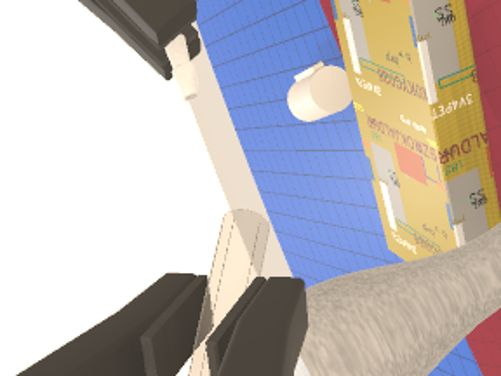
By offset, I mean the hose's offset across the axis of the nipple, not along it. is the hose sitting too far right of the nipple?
yes
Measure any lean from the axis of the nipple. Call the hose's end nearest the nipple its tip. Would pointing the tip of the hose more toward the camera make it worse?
No
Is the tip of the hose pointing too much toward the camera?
No
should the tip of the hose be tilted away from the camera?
no
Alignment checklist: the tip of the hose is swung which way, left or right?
right
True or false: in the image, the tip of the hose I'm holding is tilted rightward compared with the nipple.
True
